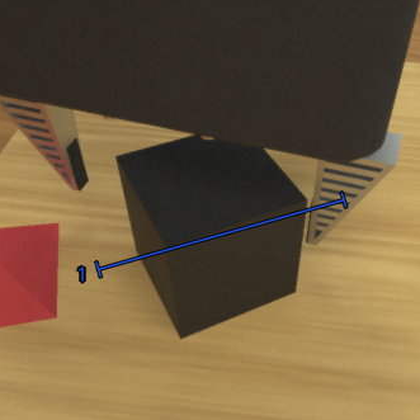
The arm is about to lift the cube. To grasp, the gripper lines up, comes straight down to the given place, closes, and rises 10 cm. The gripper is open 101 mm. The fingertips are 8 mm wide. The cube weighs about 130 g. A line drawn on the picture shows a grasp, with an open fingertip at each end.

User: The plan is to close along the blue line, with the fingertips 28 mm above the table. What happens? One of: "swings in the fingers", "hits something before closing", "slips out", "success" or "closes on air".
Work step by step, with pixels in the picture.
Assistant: Open fingertips: (98, 269) and (343, 199)
Way in: clear.
The fingers overlap it by 23 mm from their tips.
Width at the pads: 52 mm
Once gripped, the pads press on it about 5° from head-on.
Weight: about 130 g
Center of mass: (211, 228), 7 mm horizontally from the middle of where it's gripped
The pads can hold that.
Answer: success
